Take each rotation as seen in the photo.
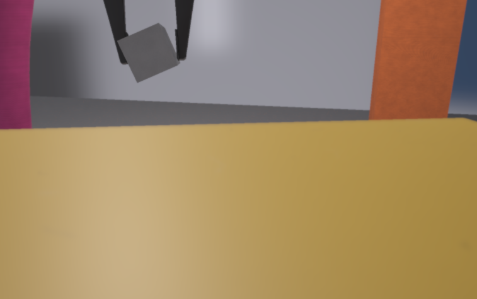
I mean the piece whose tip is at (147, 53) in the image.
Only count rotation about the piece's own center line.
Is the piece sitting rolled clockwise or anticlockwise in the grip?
Anticlockwise

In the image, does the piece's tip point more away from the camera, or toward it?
Toward
